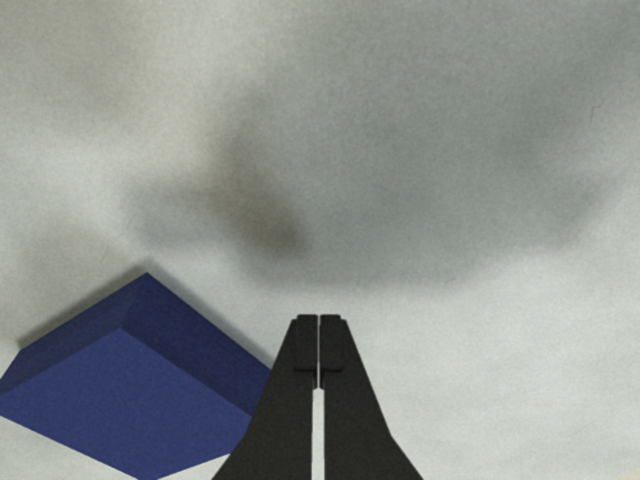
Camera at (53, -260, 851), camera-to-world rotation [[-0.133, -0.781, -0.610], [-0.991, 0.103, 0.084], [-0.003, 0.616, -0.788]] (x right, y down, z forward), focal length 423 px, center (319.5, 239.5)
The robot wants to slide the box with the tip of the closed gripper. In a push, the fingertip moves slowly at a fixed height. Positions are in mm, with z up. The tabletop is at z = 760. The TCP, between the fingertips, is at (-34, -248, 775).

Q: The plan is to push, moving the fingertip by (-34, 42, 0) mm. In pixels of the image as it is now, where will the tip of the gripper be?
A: (203, 404)

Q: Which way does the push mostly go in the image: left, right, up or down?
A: left

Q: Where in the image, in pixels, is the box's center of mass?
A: (146, 392)

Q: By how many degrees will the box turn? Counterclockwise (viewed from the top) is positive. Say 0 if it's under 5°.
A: -14

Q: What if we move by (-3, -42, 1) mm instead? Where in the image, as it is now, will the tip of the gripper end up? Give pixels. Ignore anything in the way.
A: (477, 321)
